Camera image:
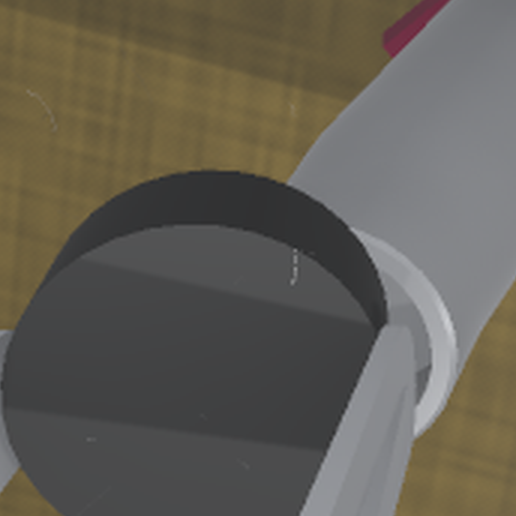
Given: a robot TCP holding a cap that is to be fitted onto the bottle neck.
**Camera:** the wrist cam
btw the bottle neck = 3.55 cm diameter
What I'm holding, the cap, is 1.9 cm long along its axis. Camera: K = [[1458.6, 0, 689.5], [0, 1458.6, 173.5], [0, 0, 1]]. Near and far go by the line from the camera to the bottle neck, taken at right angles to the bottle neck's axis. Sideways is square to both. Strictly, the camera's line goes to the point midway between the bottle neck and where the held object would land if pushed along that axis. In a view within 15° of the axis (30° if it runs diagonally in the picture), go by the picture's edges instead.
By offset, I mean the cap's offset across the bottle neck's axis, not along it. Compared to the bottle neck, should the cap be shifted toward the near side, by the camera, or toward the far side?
Toward the far side, 4.2 mm.

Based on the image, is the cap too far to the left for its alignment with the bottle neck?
Yes

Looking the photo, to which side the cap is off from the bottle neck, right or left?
Left

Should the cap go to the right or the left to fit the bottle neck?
It should go to the right.

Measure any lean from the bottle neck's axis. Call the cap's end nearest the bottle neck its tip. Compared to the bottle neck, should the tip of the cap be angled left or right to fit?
Right.

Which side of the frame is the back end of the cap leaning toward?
Right

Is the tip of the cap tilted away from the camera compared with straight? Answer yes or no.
yes

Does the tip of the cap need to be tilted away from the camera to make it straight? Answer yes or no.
no
